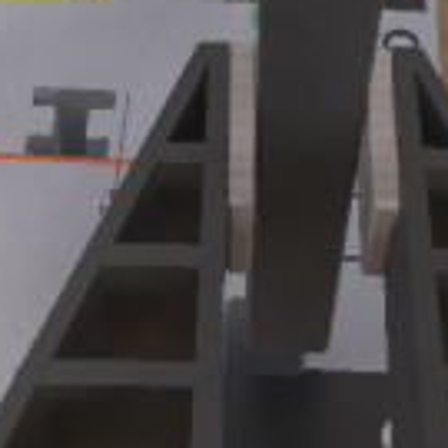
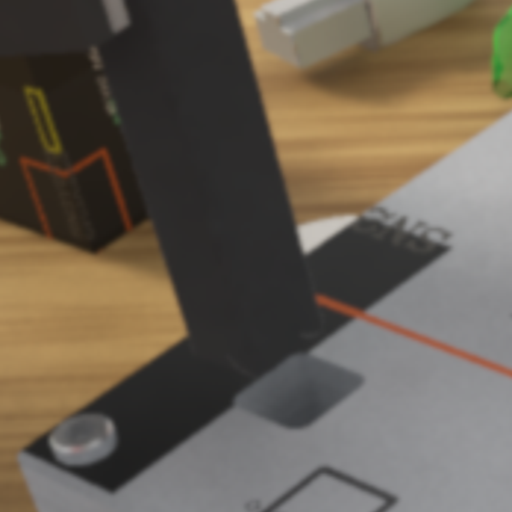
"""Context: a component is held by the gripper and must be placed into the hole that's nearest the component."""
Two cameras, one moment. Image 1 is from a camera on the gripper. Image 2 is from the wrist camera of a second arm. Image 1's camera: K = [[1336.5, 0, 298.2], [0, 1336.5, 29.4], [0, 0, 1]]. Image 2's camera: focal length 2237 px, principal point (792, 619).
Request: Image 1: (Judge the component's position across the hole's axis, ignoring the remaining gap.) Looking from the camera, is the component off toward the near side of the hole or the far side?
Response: Near side

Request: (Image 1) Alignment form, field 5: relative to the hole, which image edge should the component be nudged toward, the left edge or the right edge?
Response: Left edge
